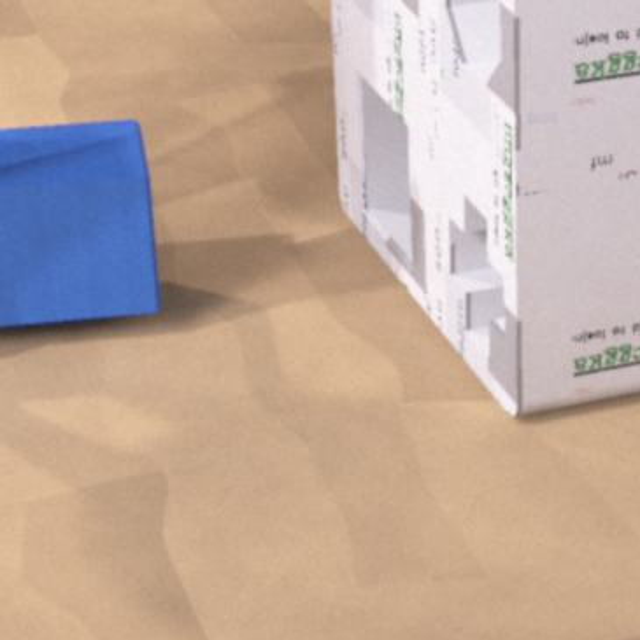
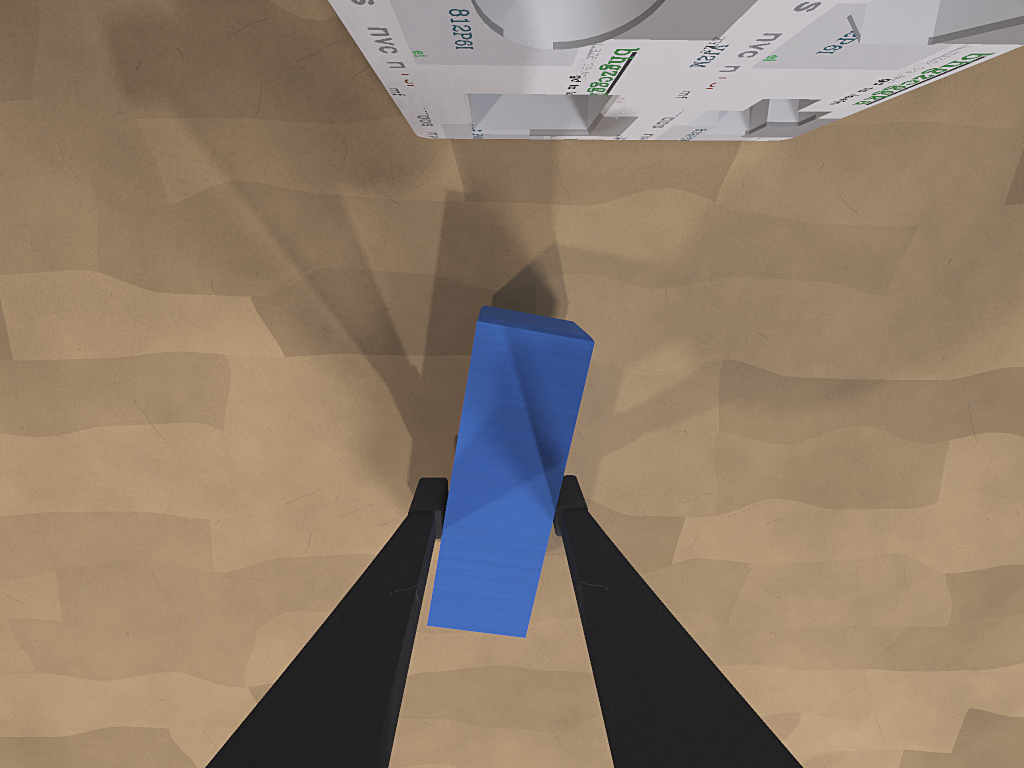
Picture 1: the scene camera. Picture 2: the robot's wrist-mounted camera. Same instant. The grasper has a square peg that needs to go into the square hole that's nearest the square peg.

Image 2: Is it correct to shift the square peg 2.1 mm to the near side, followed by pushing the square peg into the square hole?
Not yet. Swing the square peg's tail end 11° right, pivoting on its tip. Then make that move, and guide it straight in.
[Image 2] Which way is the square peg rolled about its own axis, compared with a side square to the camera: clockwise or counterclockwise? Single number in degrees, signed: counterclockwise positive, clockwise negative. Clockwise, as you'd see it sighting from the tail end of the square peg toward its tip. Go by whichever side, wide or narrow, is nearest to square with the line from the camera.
-6
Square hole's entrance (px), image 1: [383, 169]
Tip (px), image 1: [150, 213]
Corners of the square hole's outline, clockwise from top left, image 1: [357, 73], [406, 128], [410, 267], [362, 208]
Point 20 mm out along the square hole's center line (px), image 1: [304, 181]
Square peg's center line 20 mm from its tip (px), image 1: [63, 221]
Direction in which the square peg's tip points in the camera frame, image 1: [0.96, -0.10, 0.24]
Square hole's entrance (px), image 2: [535, 117]
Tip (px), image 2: [532, 319]
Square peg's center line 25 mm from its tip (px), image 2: [518, 392]
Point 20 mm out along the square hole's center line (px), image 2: [534, 192]
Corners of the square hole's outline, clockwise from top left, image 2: [466, 94], [615, 96], [587, 134], [473, 133]
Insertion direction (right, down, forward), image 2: [0.00, -0.96, -0.26]
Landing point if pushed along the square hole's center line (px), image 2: [534, 119]
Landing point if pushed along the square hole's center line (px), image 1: [384, 177]
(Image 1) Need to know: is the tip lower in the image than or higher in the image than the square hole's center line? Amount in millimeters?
1.9 mm lower
